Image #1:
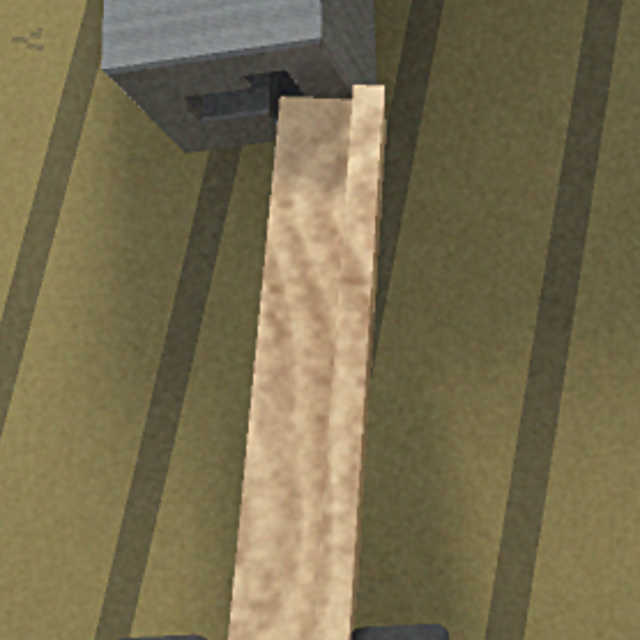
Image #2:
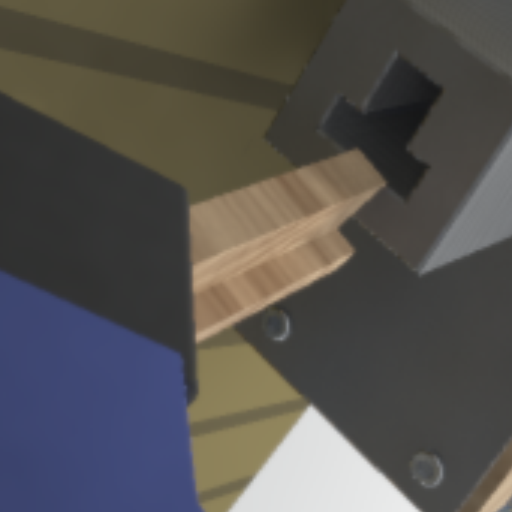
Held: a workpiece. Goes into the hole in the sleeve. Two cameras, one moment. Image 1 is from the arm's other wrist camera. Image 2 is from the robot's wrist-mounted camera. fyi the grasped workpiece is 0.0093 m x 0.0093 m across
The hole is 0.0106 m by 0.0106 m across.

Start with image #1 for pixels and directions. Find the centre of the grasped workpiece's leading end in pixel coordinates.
x=333, y=109
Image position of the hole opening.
x=247, y=102
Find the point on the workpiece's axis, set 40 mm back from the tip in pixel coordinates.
x=298, y=549
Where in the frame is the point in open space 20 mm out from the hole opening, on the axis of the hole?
x=248, y=310
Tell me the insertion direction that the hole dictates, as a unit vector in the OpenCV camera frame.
[-0.04, -0.93, 0.35]
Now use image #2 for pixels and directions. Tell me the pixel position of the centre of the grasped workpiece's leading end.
x=337, y=197
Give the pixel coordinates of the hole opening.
x=389, y=119
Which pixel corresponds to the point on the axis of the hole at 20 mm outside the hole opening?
x=271, y=144
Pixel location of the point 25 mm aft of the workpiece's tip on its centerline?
x=211, y=250
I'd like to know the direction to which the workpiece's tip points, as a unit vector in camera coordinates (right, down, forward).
[0.48, -0.03, 0.88]
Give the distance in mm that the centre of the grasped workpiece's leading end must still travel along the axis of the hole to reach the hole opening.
2.1 mm
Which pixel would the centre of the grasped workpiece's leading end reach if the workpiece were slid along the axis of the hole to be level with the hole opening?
x=348, y=194
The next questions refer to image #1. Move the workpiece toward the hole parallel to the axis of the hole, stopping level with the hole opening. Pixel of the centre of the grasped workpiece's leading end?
x=332, y=88
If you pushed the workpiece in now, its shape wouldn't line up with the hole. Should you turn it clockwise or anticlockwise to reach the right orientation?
Turn it anticlockwise.
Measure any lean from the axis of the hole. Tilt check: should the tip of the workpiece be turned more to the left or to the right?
left
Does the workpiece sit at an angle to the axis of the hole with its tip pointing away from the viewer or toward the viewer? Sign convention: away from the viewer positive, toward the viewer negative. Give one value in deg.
5
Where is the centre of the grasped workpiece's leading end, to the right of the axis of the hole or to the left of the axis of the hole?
right
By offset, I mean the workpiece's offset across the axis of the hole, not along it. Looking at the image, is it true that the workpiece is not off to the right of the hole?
No
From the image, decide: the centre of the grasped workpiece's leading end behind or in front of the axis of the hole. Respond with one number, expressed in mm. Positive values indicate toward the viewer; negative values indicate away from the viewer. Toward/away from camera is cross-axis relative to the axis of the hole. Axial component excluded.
2.9
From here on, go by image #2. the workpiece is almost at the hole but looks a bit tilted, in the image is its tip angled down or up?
its tip is angled up.
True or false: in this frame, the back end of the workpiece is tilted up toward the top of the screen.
False
